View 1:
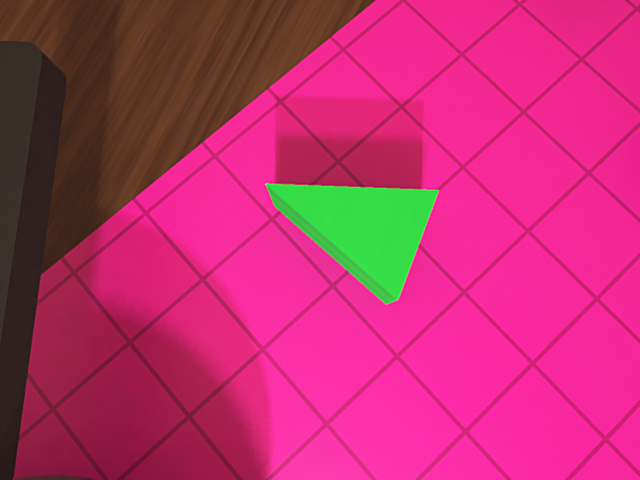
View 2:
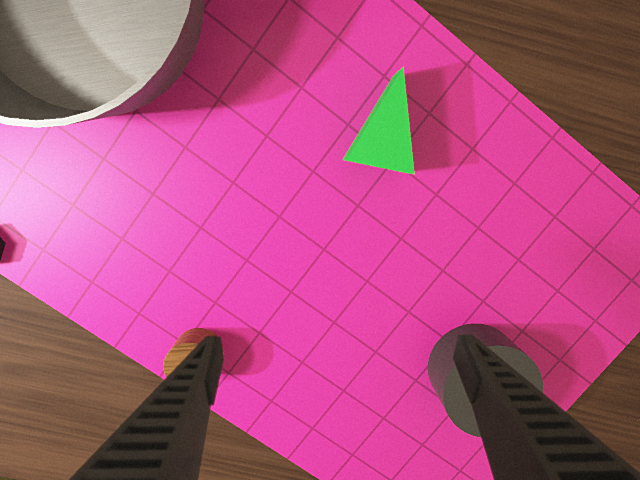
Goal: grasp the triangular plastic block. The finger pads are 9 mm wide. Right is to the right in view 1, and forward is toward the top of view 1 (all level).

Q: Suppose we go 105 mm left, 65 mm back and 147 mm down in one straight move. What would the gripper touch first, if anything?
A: The pan
